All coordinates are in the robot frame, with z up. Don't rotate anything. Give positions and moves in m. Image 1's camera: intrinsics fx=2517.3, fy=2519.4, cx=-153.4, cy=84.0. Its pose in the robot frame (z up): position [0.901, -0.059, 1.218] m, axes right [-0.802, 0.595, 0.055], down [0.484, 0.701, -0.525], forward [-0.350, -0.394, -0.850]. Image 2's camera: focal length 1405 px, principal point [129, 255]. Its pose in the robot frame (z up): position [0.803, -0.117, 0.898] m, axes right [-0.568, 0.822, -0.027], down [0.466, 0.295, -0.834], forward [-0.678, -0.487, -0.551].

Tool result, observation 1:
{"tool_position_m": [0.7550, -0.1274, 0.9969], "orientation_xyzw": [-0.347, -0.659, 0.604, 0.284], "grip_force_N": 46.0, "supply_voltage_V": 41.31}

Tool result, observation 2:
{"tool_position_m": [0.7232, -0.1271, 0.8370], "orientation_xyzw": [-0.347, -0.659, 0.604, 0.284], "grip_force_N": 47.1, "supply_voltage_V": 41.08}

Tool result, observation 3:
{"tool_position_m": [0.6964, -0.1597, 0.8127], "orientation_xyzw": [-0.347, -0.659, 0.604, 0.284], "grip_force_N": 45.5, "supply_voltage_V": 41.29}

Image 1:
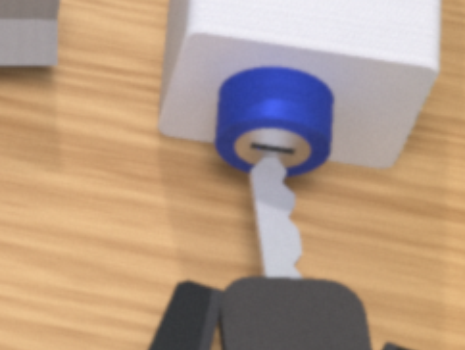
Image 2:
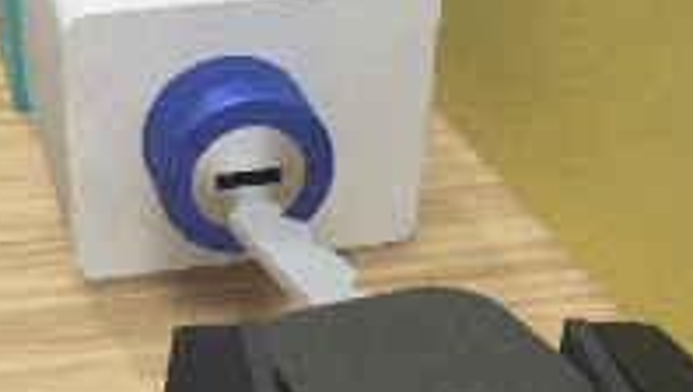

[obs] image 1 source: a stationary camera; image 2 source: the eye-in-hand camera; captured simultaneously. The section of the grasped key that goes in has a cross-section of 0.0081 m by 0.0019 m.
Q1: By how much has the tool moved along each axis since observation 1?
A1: [-0.0586, -0.0323, -0.1842]
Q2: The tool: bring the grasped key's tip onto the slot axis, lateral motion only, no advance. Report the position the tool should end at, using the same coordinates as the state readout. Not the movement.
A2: [0.6965, -0.1598, 0.8165]
